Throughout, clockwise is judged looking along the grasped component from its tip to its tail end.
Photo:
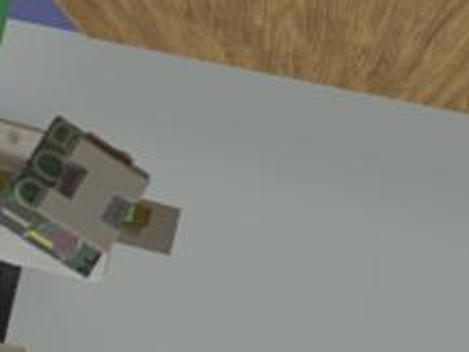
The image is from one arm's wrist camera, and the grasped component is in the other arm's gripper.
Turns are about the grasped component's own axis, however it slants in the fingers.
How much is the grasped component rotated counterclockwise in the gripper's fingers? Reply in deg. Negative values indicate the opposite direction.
-18
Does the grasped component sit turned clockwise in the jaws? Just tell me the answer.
yes
